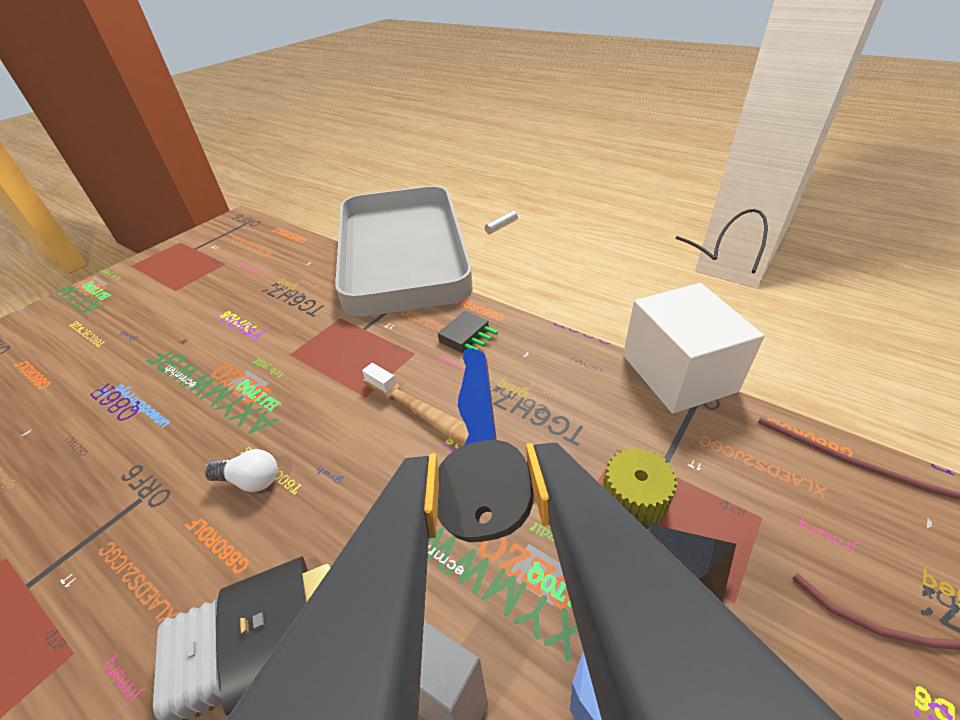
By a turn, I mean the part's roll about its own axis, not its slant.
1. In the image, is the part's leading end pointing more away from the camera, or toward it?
Away
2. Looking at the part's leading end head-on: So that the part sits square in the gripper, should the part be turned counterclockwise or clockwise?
Counterclockwise
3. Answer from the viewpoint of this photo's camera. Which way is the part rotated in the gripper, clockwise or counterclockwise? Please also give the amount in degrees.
Counterclockwise, 13°
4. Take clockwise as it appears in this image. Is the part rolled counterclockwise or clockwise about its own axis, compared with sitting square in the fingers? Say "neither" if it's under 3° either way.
Counterclockwise
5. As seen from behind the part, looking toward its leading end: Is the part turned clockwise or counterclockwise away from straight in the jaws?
Counterclockwise
